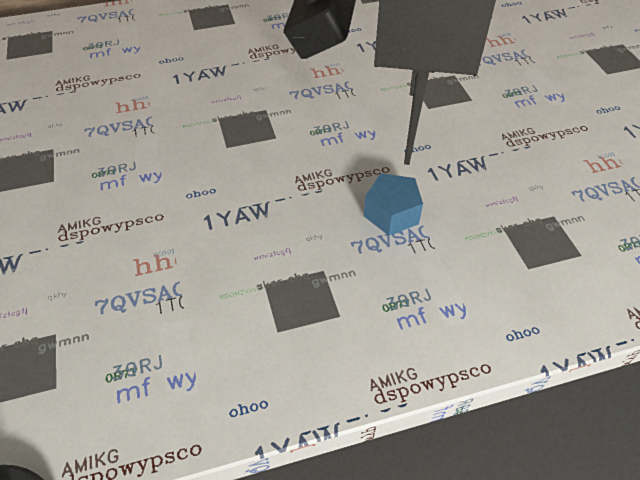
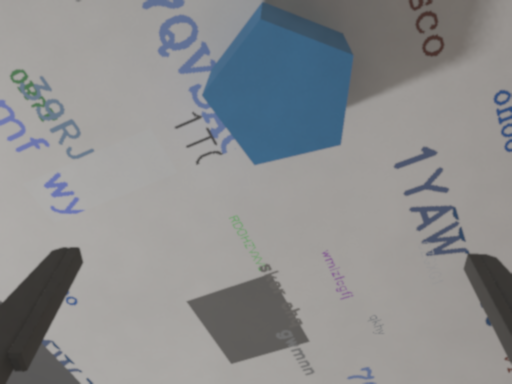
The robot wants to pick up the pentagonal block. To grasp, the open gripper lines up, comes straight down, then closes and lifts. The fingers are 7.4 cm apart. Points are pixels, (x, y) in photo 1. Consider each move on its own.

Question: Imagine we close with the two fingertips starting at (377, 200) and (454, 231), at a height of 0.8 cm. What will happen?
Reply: A finger hits the pentagonal block on the way in.

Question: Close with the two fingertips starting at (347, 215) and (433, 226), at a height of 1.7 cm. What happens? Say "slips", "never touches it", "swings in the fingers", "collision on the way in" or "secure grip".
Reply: slips

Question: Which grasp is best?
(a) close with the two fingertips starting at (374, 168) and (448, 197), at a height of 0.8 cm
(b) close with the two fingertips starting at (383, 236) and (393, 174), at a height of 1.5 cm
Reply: (b)

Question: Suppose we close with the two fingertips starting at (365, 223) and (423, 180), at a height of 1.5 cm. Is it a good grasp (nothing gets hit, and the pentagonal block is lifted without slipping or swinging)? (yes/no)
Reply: yes

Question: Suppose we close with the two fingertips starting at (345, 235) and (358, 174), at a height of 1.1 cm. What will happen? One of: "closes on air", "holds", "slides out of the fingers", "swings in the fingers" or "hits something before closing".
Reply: closes on air

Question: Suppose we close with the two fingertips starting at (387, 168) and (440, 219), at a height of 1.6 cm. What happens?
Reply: It slips out as the fingers close.

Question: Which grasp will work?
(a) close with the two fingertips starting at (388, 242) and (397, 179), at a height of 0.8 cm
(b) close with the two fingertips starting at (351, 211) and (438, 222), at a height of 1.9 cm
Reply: (a)

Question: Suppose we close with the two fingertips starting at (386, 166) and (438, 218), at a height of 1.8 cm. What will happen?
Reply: A finger catches its edge, and pushes it aside.
